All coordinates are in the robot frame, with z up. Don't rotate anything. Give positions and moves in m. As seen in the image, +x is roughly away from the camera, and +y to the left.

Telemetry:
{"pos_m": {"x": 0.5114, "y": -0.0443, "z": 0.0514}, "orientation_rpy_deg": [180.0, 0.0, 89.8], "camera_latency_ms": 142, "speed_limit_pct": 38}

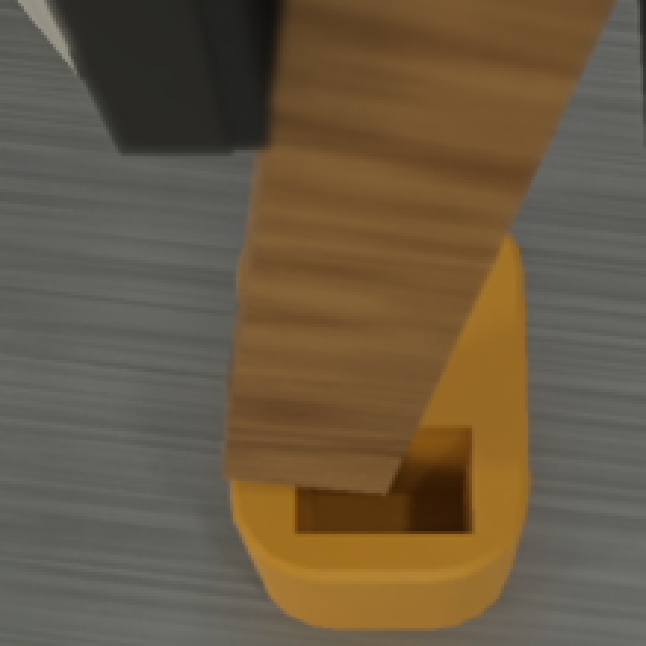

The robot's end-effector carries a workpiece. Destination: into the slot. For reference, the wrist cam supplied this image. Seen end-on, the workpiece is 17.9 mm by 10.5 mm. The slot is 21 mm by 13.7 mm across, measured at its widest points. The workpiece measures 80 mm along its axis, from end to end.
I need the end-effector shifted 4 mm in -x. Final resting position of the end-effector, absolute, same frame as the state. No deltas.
{"x": 0.5074, "y": -0.0443, "z": 0.0514}

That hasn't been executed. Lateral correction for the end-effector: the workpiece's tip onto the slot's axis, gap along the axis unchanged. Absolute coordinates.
{"x": 0.5116, "y": -0.0527, "z": 0.0514}

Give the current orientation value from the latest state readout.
[180.0, 0.0, 89.8]
